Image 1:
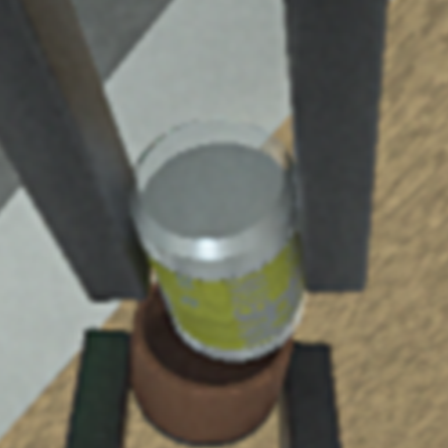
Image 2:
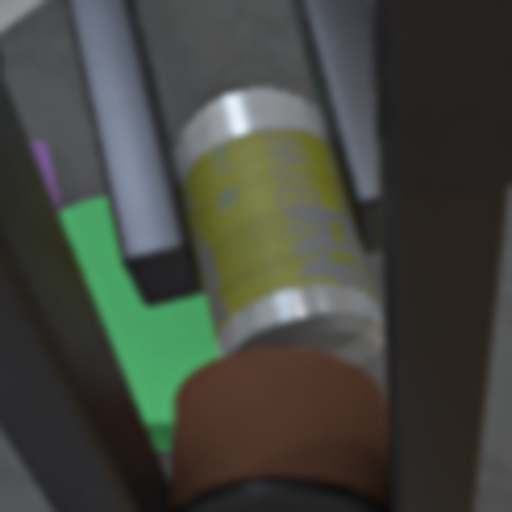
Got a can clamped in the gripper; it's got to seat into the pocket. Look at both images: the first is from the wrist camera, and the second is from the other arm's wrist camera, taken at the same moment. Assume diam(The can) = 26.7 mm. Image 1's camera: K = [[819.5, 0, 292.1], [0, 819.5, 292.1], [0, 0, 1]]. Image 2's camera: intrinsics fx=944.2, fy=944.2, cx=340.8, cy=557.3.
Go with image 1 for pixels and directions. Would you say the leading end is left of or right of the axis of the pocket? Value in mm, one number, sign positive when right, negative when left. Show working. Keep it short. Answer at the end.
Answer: Leading end at (238, 301), pocket at (214, 324)
Gap along the axis ≈ 7.7 mm
Pushed straight in, it lands at (235, 323)
Its miss has a component of 20.3 px right
Scale that way ≈ 4.83 px/mm
Offset = 20.3 / 4.83 = 4.2 mm
Answer: 4.2
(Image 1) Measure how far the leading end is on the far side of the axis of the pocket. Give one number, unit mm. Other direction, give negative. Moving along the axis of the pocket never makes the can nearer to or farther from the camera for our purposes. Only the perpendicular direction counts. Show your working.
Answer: Image 1: leading end at (238, 301), pocket at (214, 324)
Image 2: leading end at (306, 365), pocket at (280, 406)
Let g be the gap along the axis, d the offset away from image 1's camera, and s the offset to the right in image 1
s ≈ 4.2 mm
In image 1 it looks 5.1 mm out along the axis: 0.58 g + 0.81 d - 0.02 s = 5.1
In image 2 it looks 6.6 mm out along the axis: 0.86 g - 0.5 d + 0.11 s = 6.6
Solving: g = 7.7 mm, d = 0.9 mm
Answer: 0.9
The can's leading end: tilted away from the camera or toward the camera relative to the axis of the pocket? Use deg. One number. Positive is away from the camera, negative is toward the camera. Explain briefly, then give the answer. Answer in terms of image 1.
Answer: Leading end at (238, 301)
30 mm back along its center line: (220, 221)
If it were straight, that would be at (256, 196)
The difference has a component of 25.3 px toward the camera
At about 4.24 px/mm, that's 25.3 / 4.24 = 6.0 mm
Its tail end leans asin(6.0 / 30) = 12° that way, so its leading end points away from the camera
Answer: 12
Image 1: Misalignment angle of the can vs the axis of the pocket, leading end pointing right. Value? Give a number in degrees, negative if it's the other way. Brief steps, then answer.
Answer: Leading end at (238, 301)
30 mm back along its center line: (220, 221)
If it were straight, that would be at (256, 196)
The difference has a component of 31.7 px left
At about 5.89 px/mm, that's 31.7 / 5.89 = 5.4 mm
Its tail end leans asin(5.4 / 30) = 10° that way, so its leading end points right
Answer: 10
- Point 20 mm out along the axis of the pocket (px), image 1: (222, 262)
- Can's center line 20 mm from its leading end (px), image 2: (278, 255)
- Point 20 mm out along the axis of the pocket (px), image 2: (279, 301)
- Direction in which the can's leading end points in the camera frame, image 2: [0.24, 0.95, -0.20]
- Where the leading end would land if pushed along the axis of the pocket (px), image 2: (307, 406)
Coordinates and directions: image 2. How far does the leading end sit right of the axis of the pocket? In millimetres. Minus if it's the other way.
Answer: 4.3
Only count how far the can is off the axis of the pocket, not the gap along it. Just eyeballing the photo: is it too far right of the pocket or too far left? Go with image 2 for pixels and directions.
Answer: It's too far right.
